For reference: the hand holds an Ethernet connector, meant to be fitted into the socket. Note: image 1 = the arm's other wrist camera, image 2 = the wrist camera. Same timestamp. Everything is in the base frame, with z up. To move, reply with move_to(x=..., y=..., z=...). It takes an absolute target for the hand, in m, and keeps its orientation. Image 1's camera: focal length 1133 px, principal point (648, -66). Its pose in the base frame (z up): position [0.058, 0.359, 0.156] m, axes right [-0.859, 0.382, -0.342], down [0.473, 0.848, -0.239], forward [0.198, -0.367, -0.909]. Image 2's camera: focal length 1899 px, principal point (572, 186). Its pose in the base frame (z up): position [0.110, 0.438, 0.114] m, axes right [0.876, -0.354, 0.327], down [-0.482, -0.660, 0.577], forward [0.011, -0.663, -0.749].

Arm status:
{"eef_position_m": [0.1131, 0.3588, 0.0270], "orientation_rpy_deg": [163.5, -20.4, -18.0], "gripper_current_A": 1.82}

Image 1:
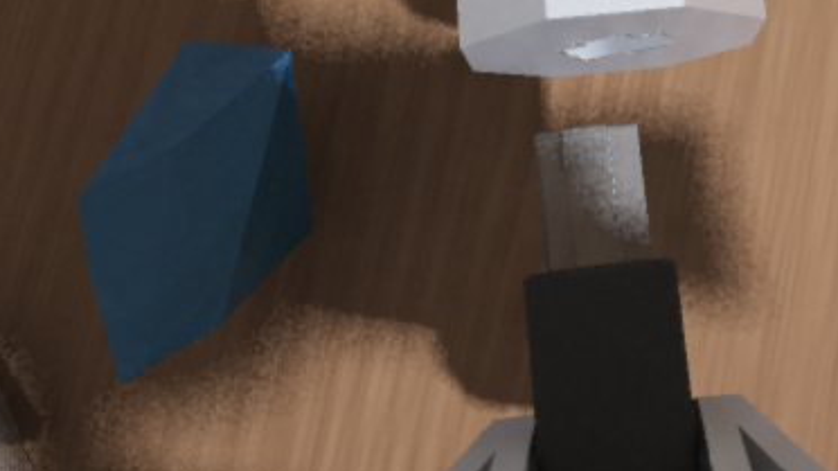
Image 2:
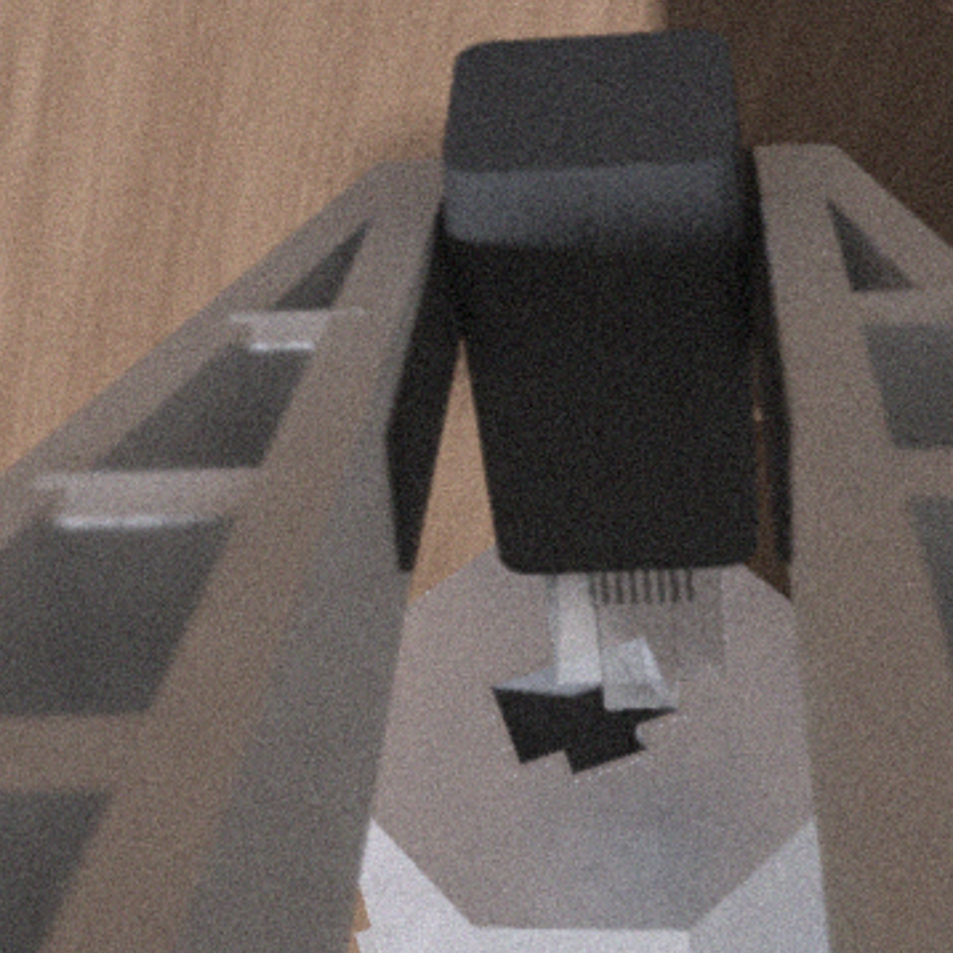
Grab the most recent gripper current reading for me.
1.82 A

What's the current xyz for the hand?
[0.1131, 0.3588, 0.0270]
